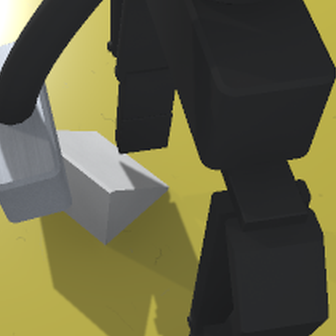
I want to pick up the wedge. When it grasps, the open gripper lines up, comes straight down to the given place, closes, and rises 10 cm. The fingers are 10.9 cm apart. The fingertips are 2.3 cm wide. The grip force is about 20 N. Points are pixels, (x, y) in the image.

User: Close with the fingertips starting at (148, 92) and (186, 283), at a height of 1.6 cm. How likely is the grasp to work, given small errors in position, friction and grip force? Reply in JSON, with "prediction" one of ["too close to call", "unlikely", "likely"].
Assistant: {"prediction": "unlikely"}
